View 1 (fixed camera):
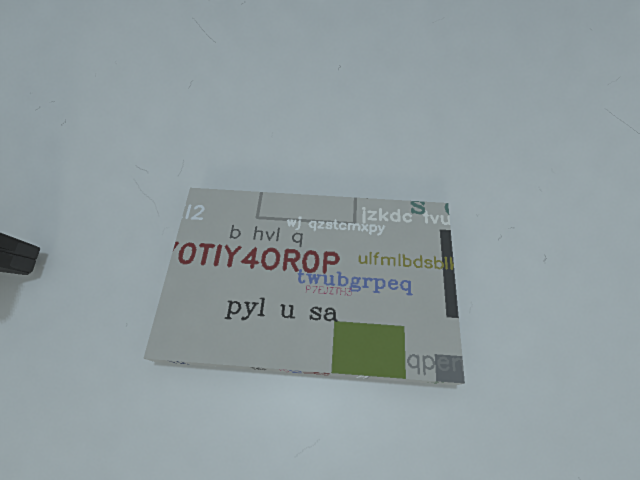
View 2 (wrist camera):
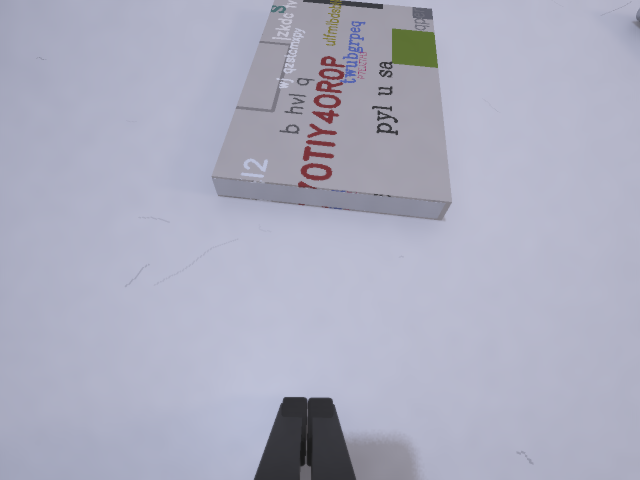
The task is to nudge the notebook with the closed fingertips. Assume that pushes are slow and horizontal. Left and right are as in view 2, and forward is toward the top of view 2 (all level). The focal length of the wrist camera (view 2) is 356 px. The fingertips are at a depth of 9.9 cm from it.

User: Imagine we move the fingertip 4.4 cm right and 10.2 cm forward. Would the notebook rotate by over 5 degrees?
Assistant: Yes.
